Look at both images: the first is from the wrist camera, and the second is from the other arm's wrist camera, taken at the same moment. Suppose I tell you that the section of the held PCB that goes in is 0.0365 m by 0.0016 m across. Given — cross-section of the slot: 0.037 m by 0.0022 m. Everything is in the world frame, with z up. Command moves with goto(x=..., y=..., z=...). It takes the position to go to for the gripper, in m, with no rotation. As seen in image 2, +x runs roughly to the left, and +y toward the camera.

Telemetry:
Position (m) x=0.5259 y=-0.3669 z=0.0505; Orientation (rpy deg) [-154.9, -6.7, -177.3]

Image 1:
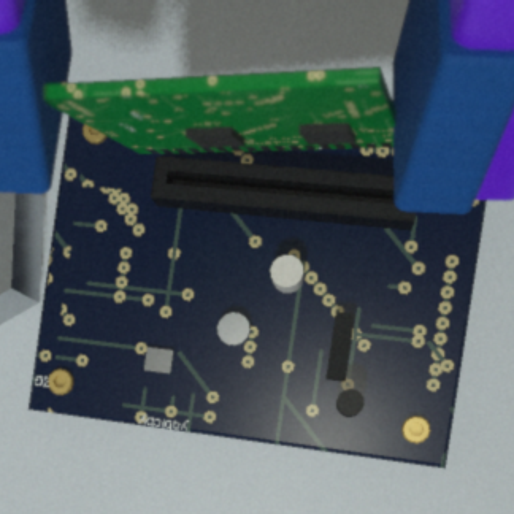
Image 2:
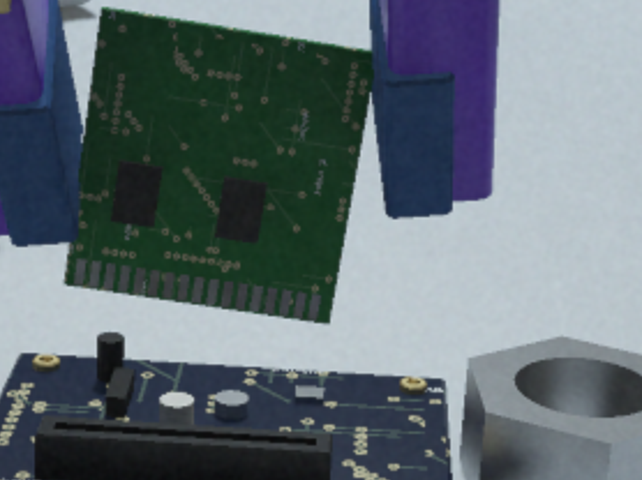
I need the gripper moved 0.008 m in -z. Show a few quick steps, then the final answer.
Now at x=0.5259 y=-0.3669 z=0.0505
Move by x=0.0000 y=0.0000 z=-0.0080
x: 0.5259 + 0.0000 = 0.5259
y: -0.3669 + 0.0000 = -0.3669
z: 0.0505 - 0.0080 = 0.0425
Answer: goto(x=0.5259, y=-0.3669, z=0.0425)

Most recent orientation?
[-154.9, -6.7, -177.3]
